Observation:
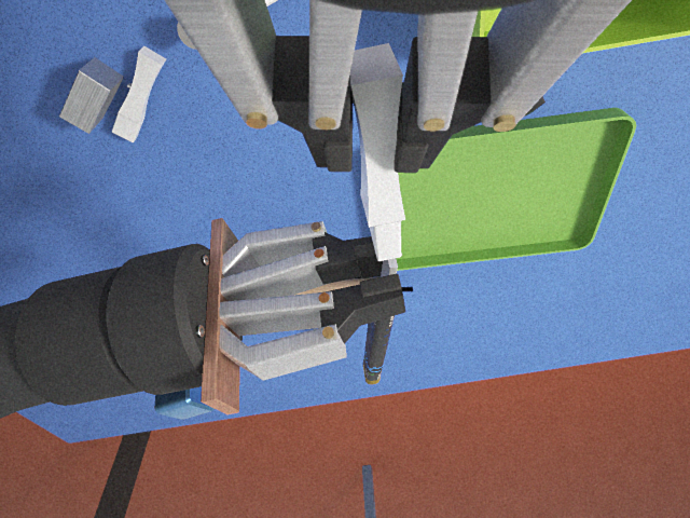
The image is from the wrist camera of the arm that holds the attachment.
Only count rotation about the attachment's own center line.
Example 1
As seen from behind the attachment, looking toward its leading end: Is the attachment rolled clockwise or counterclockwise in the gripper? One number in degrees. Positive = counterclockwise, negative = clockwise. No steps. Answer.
10

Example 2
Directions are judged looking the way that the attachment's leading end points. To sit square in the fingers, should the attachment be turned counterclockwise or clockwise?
clockwise

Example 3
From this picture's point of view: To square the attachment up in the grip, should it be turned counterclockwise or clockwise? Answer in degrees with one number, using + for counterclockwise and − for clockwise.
-10

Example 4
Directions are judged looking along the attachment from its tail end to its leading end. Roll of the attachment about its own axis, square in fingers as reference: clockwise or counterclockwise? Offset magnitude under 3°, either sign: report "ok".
counterclockwise
